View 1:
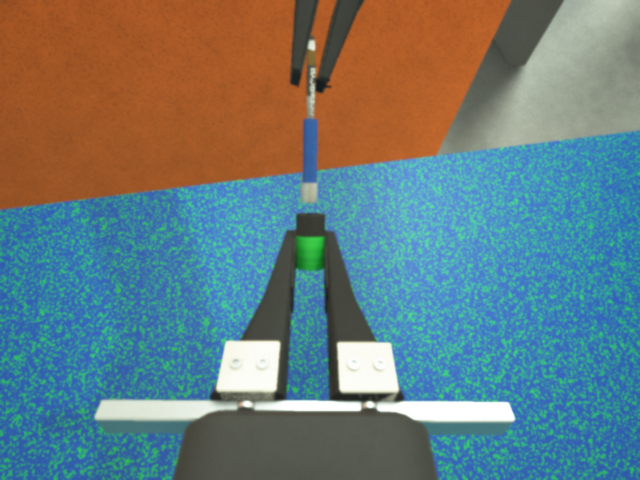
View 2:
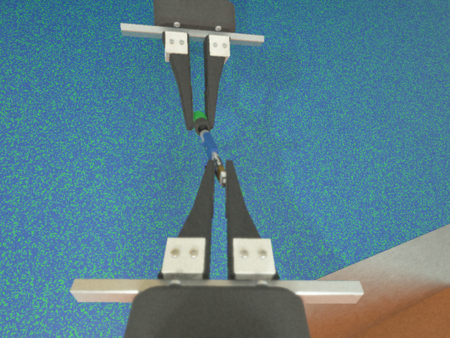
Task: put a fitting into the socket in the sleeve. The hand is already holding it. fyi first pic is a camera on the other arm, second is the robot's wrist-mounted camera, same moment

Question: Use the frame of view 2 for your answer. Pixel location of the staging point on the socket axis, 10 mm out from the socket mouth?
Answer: [205, 134]

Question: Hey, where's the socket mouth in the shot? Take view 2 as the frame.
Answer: [203, 129]

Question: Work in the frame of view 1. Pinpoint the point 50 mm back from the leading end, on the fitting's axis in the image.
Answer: [310, 83]

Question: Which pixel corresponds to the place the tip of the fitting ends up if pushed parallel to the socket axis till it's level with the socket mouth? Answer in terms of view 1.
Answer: [309, 213]

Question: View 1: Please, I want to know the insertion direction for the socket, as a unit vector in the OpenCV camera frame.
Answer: [-0.02, 0.99, 0.14]

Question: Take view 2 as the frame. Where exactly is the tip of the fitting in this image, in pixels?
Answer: [204, 133]

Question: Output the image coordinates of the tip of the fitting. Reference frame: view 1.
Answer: [309, 202]

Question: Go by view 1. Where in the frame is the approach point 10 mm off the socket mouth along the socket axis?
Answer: [311, 190]

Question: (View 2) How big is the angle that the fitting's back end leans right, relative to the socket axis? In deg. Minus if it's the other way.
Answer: 0.3

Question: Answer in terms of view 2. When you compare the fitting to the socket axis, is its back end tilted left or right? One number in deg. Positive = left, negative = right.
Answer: -0.3

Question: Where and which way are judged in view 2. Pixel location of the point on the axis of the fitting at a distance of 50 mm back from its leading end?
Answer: [218, 167]

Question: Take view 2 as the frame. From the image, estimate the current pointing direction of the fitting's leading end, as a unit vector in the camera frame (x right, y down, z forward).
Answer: [-0.24, -0.54, 0.81]

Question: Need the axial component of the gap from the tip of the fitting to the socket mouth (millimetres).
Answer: 4.8 mm

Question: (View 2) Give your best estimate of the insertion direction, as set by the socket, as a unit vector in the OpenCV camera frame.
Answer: [-0.23, -0.54, 0.81]

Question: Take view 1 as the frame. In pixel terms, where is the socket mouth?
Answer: [310, 213]

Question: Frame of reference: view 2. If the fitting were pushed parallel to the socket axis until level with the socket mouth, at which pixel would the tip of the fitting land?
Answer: [203, 131]
